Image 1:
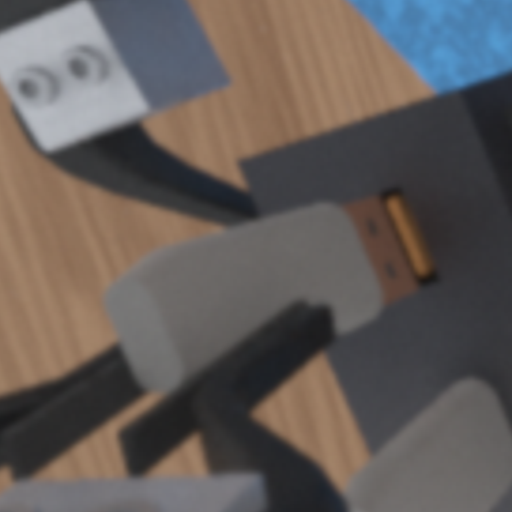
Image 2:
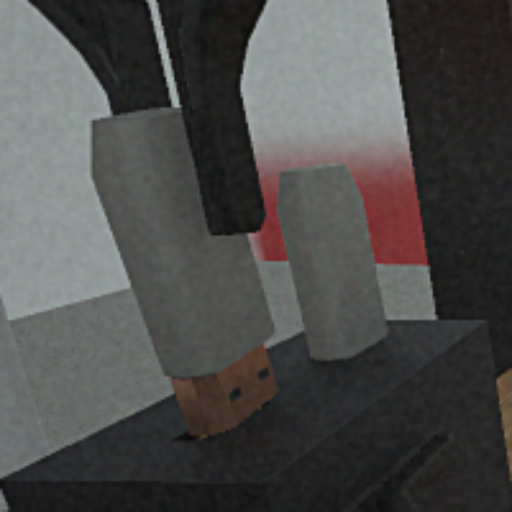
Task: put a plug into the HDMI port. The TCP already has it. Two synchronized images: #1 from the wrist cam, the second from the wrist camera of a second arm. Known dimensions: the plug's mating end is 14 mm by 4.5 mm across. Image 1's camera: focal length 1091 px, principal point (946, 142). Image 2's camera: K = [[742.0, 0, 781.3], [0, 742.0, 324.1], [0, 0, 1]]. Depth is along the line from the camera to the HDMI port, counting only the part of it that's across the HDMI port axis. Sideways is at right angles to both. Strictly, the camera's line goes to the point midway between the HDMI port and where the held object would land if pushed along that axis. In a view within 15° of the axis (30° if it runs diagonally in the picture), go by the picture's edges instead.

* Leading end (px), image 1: (385, 247)
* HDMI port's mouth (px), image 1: (404, 238)
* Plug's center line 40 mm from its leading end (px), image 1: (150, 333)
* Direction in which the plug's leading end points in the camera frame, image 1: [0.09, -0.12, 0.99]
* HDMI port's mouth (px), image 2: (227, 418)
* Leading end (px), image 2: (242, 410)
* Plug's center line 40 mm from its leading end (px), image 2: (148, 121)
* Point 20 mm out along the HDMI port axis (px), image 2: (189, 282)
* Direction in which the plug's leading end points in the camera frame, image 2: [-0.01, 0.91, 0.40]
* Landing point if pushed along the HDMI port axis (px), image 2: (244, 417)
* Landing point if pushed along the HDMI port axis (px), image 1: (390, 245)

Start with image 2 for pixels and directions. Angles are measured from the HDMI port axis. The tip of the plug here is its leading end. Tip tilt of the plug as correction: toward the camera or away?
As correction, the tip should be tilted 5° toward the camera.

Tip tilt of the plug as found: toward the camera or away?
As found, the tip is tilted 5° away from the camera.

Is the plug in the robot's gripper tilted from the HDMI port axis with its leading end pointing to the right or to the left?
Right

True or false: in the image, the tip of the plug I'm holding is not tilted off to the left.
True

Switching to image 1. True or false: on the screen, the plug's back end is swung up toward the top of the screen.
True
